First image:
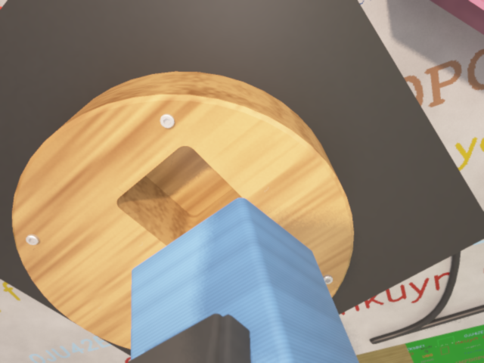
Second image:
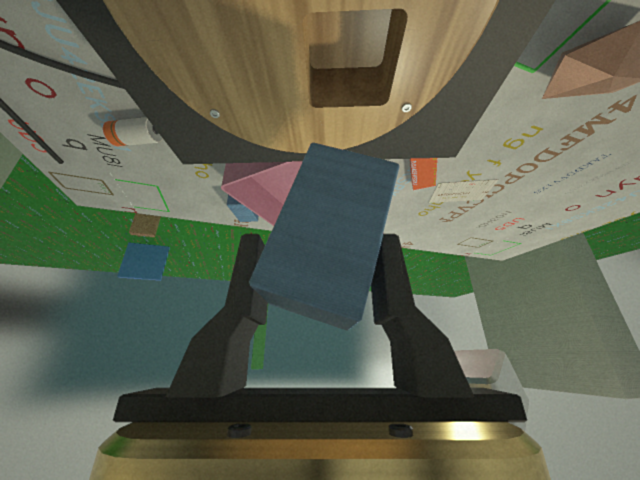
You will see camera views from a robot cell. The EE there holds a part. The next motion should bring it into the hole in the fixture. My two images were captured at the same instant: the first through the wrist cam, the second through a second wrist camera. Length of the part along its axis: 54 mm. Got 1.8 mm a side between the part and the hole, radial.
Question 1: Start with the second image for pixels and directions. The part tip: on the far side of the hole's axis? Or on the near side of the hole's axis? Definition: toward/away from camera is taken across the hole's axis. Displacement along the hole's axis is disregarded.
far side
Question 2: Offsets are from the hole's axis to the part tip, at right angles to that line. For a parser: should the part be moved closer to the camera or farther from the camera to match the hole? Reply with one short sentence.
It should be moved closer to the camera.
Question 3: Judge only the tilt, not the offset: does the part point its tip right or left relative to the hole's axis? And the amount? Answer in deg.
right, 18°
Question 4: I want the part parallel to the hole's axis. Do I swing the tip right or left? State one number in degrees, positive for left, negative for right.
18
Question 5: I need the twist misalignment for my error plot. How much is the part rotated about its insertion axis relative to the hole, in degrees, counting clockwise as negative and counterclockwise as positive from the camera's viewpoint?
-2°
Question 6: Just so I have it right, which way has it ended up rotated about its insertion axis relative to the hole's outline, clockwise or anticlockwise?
Clockwise
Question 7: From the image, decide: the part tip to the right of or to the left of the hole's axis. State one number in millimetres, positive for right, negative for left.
-3.7
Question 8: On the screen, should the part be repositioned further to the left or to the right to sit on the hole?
It should be repositioned further to the right.
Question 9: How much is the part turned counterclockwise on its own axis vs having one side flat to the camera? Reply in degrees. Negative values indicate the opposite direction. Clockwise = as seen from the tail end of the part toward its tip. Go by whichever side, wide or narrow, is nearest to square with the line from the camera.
6
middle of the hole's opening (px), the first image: [185, 207]
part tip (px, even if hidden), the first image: [227, 258]
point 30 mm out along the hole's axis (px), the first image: [172, 267]
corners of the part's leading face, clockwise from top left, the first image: [133, 268], [239, 196], [309, 250], [218, 303]
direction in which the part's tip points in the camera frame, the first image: [-0.22, -0.69, 0.69]
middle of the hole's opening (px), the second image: [351, 66]
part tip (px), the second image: [350, 179]
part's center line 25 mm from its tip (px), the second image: [332, 232]
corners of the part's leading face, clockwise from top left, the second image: [313, 142], [398, 162], [379, 209], [314, 191]
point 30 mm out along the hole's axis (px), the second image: [355, 120]
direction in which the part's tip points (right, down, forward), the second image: [0.31, -0.87, 0.38]
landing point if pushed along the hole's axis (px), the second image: [345, 110]
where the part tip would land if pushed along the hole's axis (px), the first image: [230, 177]
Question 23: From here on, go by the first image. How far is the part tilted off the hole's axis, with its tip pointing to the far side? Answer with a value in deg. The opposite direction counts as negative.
-12
